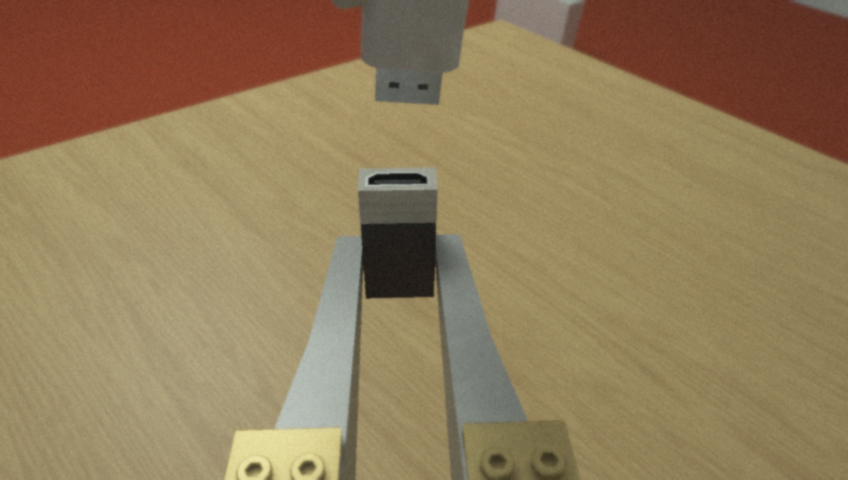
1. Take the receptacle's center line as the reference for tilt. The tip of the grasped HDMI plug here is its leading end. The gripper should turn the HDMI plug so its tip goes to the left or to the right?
So the tip goes to the right.
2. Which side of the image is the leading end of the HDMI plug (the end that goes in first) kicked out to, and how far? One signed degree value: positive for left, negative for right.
5°
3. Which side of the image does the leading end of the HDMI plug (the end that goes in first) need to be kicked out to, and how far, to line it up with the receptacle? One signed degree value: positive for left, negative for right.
-5°
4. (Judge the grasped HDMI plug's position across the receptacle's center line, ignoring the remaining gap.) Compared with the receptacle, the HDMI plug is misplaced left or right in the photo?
Right
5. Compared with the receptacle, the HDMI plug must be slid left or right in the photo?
Left
